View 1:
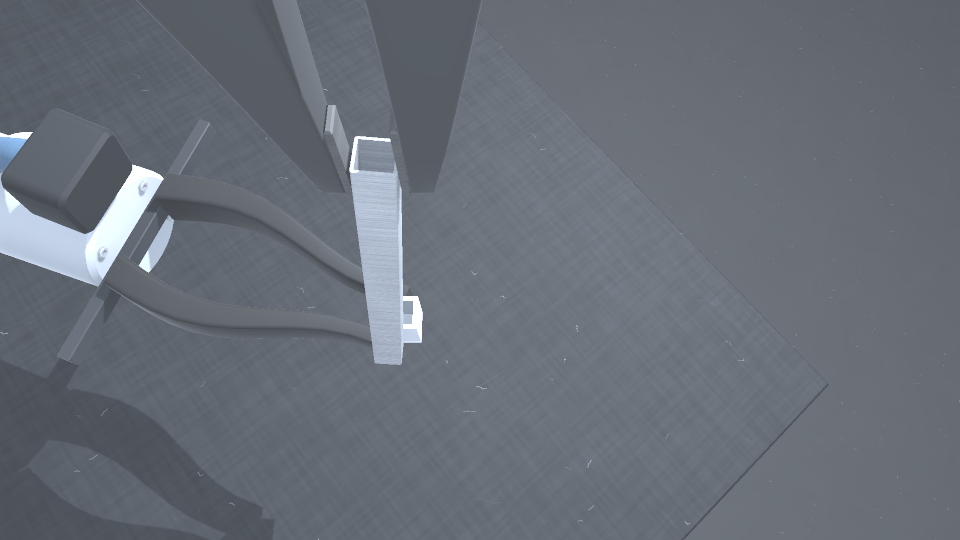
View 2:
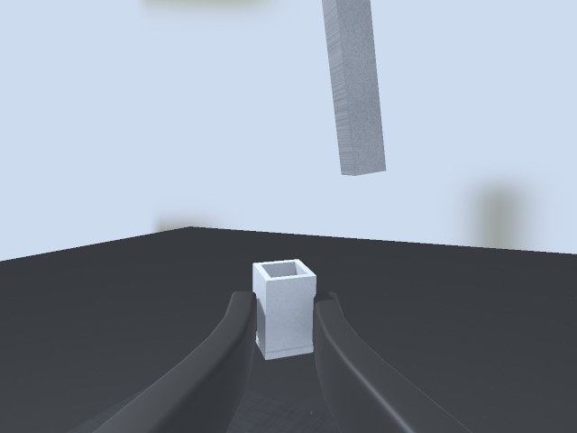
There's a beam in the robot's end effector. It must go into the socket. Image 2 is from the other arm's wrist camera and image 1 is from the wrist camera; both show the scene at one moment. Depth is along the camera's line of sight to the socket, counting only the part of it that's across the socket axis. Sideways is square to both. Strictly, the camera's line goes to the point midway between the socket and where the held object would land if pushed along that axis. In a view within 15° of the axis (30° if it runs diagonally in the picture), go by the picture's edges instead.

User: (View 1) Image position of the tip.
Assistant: (389, 351)

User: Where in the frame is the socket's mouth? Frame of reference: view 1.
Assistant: (400, 312)

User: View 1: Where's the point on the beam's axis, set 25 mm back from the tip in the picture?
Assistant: (387, 324)

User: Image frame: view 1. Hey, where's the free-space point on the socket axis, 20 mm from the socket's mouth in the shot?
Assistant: (394, 297)

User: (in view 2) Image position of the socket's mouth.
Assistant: (283, 269)

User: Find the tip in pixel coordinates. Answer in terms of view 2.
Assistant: (363, 172)

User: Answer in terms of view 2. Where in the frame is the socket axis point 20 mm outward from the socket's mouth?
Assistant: (285, 200)

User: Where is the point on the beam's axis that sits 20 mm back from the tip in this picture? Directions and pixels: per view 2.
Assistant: (355, 102)

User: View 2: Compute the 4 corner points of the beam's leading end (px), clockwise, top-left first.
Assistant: (340, 174), (370, 169), (387, 170), (355, 175)

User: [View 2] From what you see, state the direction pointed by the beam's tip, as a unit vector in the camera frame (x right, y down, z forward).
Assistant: [0.13, 0.98, 0.17]

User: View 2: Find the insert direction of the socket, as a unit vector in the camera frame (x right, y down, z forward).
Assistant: [-0.02, 0.97, 0.23]

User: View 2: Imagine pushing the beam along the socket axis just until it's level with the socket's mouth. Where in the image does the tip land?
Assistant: (357, 261)

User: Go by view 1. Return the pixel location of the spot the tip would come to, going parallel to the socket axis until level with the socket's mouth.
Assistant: (398, 367)

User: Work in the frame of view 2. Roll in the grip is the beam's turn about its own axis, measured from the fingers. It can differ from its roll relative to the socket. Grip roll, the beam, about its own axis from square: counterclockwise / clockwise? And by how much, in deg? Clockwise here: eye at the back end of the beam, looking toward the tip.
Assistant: 1 deg clockwise

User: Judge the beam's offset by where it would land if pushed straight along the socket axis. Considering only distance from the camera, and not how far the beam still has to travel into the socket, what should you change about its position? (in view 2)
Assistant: Move it closer to the camera

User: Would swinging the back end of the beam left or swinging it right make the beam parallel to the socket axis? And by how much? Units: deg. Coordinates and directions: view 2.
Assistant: 9 deg right

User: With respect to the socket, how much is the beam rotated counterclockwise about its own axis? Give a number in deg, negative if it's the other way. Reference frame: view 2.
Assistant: -2

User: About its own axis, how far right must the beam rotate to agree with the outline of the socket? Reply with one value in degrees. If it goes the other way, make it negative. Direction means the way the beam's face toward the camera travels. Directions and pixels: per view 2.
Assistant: 2

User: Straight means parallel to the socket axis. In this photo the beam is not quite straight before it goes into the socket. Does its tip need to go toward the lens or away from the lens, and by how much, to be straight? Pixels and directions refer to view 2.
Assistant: Away from the lens, 2°

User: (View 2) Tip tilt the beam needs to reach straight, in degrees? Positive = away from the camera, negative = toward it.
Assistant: +2°

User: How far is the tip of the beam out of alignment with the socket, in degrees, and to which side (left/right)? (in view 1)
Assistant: 9 degrees, left
